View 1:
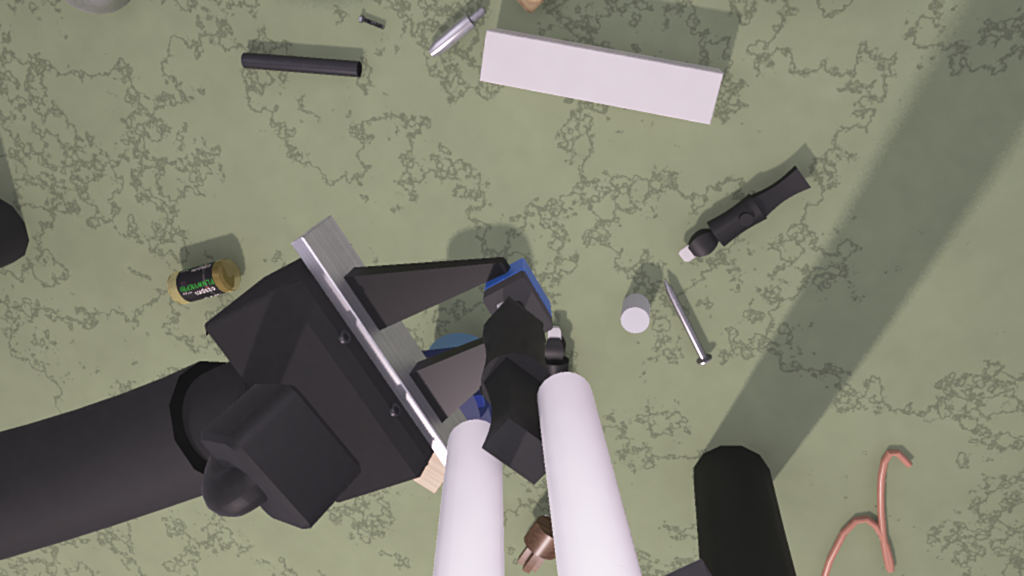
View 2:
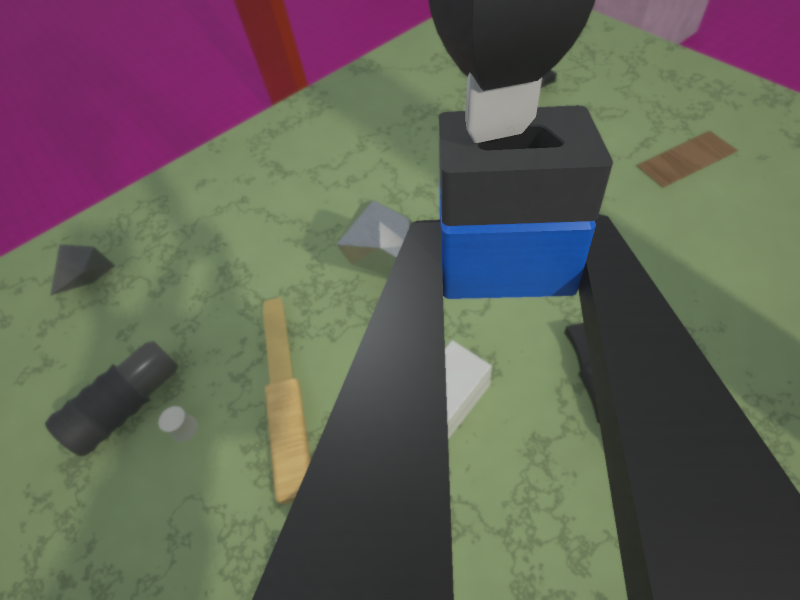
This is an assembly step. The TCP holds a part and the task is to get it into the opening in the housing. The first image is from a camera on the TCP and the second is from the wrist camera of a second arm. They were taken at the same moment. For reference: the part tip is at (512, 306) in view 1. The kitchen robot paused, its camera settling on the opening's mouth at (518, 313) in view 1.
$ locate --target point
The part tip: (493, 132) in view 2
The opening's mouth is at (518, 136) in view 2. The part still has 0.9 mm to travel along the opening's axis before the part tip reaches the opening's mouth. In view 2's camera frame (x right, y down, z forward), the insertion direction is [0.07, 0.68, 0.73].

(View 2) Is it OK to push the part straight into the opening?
No. Turn the part 20.6° clockwise, as seen from its back end. Shift the part 3.3 mm right and 0.8 mm farther from the camera. Then guide it straight in.
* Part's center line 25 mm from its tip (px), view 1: (514, 336)
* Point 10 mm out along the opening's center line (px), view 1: (517, 325)
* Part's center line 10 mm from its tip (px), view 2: (501, 52)
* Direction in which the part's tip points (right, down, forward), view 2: [0.04, 0.71, 0.71]
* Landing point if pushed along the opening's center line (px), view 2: (492, 138)
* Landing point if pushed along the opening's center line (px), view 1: (512, 305)
